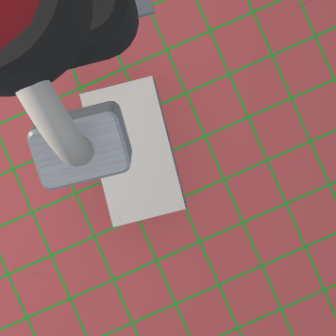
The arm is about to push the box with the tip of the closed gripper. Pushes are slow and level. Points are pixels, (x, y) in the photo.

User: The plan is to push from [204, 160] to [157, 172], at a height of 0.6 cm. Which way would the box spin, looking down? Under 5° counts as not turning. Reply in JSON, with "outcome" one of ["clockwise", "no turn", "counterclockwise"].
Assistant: {"outcome": "clockwise"}

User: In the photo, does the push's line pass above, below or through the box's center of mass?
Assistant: Below it

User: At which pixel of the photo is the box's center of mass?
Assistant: [134, 151]

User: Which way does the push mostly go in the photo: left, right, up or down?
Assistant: left
